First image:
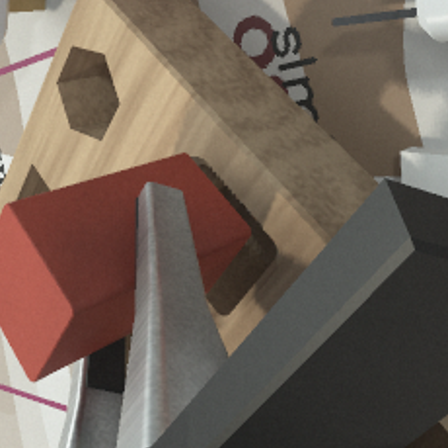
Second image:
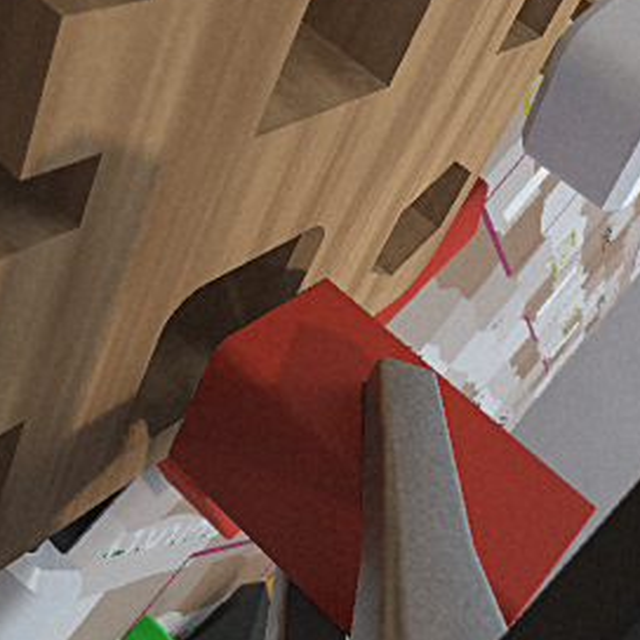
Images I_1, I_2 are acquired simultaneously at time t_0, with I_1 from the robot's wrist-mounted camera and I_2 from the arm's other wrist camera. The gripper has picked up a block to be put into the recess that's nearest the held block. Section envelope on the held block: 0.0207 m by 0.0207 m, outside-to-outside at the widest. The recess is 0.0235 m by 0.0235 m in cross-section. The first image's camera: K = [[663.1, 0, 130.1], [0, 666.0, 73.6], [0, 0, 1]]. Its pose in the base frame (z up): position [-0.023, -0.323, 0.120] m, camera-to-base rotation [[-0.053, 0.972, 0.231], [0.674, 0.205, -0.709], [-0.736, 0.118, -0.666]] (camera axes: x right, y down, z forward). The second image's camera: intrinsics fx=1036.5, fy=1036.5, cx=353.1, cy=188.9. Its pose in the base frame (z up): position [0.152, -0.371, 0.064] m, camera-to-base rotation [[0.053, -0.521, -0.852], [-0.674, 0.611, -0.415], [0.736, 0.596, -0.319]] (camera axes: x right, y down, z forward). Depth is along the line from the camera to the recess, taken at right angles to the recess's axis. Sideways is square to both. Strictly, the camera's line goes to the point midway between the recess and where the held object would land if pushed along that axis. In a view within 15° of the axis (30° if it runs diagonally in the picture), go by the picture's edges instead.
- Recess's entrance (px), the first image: (206, 243)
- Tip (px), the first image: (194, 223)
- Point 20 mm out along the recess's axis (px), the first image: (132, 275)
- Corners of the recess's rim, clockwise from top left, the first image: (195, 160), (275, 253), (217, 325), (149, 234)
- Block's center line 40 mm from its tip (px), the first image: (21, 292)
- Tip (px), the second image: (248, 365)
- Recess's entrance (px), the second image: (223, 339)
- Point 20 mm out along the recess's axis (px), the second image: (350, 456)
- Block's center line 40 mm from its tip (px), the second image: (512, 608)
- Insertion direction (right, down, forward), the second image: [-0.74, -0.60, 0.32]
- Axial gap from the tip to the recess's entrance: 3.0 mm
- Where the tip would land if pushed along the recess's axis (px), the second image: (231, 349)
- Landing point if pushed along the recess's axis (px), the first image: (204, 219)

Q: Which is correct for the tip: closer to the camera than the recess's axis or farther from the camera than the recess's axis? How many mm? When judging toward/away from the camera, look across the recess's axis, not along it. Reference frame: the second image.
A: Farther, 4.8 mm

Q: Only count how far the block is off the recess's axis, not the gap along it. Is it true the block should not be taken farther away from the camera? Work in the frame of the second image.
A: Yes

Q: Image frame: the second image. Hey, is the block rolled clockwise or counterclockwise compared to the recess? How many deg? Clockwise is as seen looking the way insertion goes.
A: 0°

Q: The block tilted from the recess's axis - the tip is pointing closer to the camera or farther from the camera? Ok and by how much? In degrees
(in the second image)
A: 0°

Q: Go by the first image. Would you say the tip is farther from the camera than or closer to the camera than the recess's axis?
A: Closer

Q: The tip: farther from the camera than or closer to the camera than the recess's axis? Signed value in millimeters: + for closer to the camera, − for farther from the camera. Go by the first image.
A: +2.1

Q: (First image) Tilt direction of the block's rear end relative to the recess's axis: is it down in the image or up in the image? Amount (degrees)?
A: 0°
